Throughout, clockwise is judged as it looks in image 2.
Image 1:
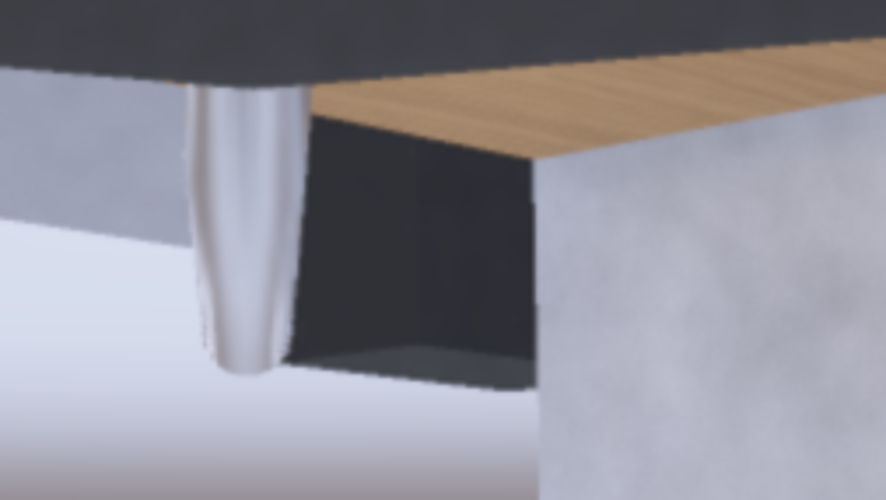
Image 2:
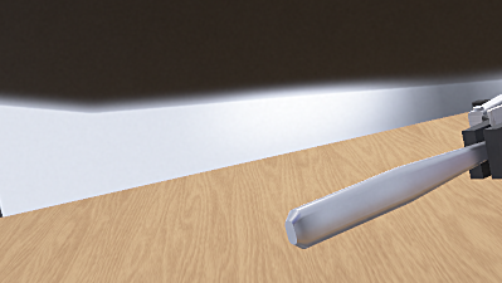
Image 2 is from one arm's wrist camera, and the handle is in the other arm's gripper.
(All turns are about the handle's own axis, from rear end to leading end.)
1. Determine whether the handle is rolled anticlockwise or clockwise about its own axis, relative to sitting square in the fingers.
Anticlockwise

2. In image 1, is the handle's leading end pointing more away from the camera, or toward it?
Away

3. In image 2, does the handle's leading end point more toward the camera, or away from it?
Toward
